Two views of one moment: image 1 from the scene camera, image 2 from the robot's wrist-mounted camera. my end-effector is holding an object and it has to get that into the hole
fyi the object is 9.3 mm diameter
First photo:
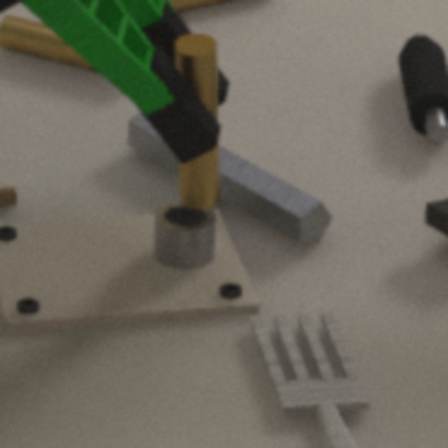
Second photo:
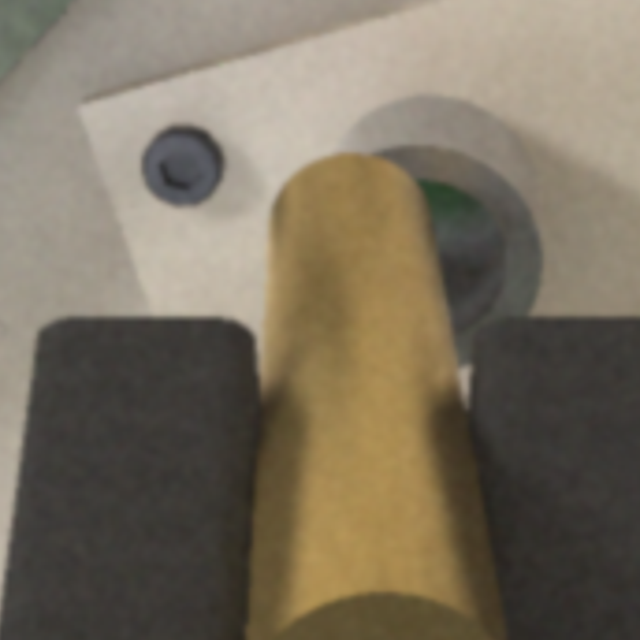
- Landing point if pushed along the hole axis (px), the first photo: (199, 208)
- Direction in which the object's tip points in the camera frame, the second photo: [-0.03, -0.26, 0.96]
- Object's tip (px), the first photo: (199, 198)

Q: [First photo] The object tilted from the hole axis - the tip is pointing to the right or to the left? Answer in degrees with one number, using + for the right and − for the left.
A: 2.8

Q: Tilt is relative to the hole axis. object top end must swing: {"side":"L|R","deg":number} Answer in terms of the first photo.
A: {"side":"R","deg":2.8}
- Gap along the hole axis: 3 mm
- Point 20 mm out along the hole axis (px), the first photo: (188, 138)
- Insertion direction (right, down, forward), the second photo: [0.10, -0.23, 0.97]
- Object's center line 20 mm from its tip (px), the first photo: (198, 126)
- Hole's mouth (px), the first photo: (185, 215)
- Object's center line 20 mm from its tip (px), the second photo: (361, 400)
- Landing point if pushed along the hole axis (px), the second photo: (355, 212)
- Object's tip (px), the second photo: (350, 230)

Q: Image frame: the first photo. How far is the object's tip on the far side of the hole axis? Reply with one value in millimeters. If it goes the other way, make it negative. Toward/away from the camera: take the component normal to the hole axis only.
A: 4

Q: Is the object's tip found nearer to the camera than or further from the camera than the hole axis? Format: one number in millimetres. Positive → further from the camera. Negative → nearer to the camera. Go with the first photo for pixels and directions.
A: 4

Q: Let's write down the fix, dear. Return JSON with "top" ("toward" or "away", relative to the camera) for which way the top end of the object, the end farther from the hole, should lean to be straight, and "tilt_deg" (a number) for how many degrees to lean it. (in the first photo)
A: {"top": "away", "tilt_deg": 7.2}

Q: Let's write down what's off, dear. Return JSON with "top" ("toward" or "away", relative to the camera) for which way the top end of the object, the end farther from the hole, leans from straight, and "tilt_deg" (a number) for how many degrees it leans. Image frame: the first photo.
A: {"top": "toward", "tilt_deg": 7.2}
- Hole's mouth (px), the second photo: (420, 260)
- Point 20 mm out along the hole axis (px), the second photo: (392, 416)

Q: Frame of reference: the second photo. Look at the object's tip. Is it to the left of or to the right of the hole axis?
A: Left

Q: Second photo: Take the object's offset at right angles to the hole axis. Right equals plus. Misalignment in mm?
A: -4 mm
